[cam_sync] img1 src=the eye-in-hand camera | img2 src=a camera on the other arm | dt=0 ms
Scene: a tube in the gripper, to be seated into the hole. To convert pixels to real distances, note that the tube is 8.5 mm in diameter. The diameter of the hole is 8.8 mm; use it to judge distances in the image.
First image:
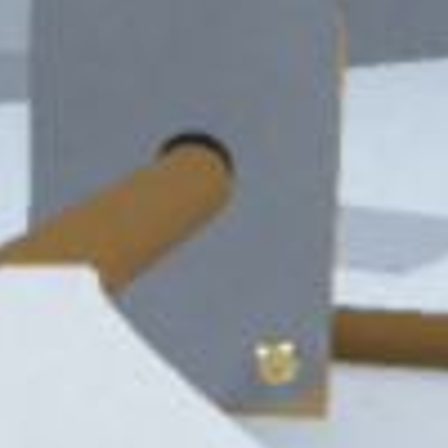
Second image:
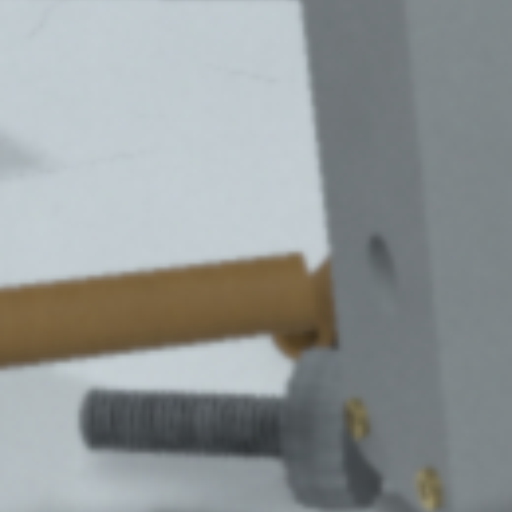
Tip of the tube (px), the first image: (192, 184)
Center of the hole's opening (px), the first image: (193, 170)
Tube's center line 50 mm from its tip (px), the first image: (72, 263)
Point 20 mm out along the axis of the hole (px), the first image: (177, 202)
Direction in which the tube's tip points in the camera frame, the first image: [0.17, -0.19, 0.97]
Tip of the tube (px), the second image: (305, 291)
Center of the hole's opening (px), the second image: (383, 273)
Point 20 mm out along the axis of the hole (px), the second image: (204, 309)
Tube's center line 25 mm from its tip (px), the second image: (67, 320)
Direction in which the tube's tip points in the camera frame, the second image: [0.93, -0.16, 0.33]
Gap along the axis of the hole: 0.0090 m
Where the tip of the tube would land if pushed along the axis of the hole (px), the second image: (385, 275)
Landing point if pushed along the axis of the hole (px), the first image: (199, 170)
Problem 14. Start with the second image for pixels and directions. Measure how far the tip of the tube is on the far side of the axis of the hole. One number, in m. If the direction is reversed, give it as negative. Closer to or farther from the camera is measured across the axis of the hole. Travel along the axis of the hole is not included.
-0.0006
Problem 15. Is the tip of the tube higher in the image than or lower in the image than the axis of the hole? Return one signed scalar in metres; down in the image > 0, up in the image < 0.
+0.0002
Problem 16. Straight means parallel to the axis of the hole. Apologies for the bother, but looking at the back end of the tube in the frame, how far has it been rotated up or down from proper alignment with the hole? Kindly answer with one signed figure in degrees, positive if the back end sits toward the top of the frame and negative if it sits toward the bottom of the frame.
+4°
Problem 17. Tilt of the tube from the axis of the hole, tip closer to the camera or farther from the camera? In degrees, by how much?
Closer, 6 degrees
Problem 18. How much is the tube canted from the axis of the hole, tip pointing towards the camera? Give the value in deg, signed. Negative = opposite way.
+6
